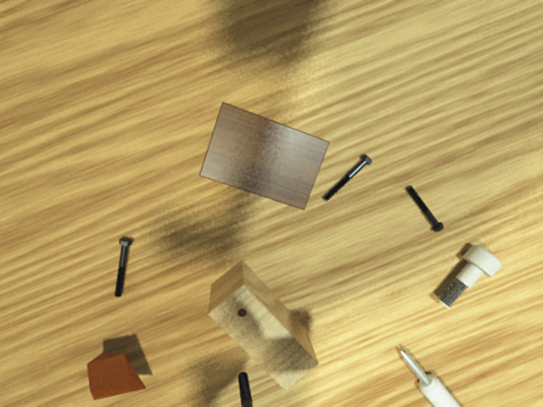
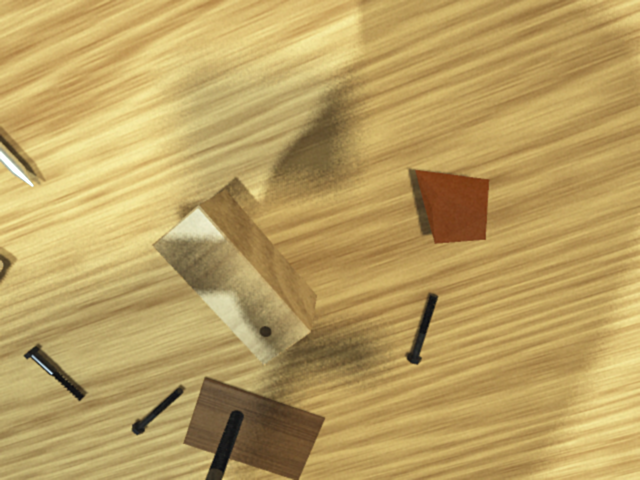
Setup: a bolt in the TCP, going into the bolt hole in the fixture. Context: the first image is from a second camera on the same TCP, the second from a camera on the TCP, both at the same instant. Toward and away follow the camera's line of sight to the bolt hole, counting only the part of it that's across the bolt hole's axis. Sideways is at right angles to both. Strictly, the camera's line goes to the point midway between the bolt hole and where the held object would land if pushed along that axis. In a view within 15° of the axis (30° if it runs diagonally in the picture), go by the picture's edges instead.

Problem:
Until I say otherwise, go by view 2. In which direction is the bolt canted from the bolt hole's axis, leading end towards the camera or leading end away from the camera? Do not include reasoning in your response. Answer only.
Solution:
Towards
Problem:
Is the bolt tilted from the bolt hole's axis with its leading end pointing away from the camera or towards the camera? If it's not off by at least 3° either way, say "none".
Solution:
Towards
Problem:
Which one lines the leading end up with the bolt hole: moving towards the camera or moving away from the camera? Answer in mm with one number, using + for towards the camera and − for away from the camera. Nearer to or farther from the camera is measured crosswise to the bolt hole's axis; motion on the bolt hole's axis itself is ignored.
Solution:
-0.3
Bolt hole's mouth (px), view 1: (242, 312)
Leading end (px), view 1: (242, 376)
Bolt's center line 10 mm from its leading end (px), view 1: (245, 395)
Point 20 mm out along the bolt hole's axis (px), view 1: (243, 341)
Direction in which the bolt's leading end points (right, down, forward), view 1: [-0.17, -0.09, 0.98]
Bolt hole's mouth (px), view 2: (265, 331)
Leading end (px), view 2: (237, 414)
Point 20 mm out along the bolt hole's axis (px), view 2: (251, 368)
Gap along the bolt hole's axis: 38.3 mm
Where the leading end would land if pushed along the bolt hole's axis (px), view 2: (268, 331)
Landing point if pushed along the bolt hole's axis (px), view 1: (239, 312)
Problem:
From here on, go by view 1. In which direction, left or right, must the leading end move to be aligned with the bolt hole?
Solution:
Right
